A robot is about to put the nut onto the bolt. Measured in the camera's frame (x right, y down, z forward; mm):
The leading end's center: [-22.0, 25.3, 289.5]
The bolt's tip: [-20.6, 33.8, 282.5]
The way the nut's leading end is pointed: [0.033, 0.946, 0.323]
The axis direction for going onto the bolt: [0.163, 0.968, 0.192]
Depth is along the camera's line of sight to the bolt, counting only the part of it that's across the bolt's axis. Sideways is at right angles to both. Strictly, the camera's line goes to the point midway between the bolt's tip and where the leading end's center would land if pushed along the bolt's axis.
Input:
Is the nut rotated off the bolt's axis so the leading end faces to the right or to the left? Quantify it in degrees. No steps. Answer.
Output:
Left, 6°
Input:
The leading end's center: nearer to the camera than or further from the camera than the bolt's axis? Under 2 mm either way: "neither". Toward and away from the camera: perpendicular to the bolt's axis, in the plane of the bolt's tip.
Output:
Further
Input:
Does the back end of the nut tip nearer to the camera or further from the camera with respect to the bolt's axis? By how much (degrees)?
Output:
Nearer, 9°
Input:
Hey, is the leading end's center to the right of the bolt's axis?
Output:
Yes
